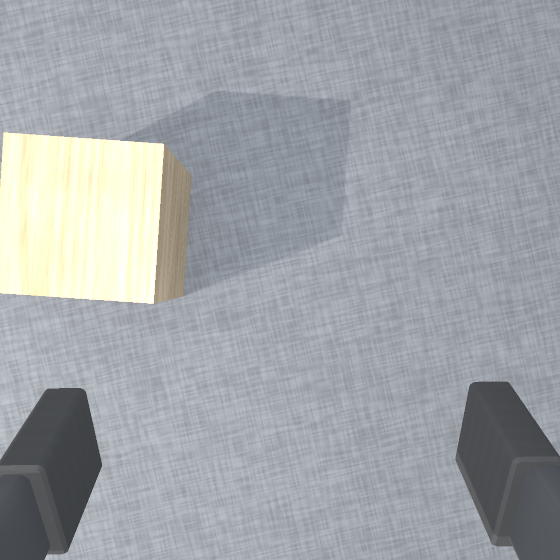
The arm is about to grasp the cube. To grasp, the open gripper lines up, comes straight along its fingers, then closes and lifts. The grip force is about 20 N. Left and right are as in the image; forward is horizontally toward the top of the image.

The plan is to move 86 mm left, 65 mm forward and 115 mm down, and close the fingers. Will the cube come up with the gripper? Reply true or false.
false
